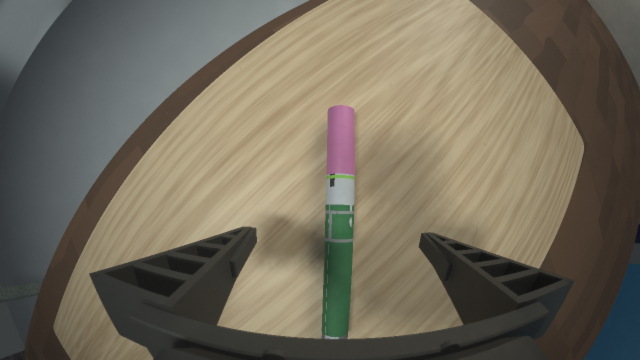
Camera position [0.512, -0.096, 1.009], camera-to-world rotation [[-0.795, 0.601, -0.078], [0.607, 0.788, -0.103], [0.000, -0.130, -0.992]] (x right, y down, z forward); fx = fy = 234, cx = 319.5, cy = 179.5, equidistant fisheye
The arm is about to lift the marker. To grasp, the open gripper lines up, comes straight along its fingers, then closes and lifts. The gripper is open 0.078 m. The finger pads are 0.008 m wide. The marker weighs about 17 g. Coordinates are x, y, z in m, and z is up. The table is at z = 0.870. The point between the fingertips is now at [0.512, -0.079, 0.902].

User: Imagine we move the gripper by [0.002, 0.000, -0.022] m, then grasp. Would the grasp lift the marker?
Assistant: Yes.
